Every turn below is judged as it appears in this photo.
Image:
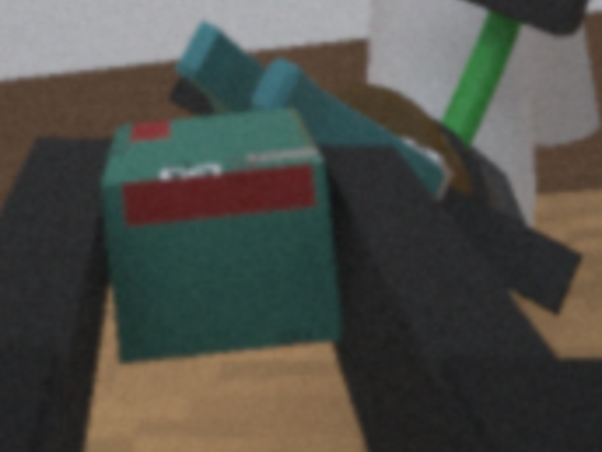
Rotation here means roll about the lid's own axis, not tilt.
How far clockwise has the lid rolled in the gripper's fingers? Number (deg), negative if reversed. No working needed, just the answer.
-7
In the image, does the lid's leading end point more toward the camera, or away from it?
away
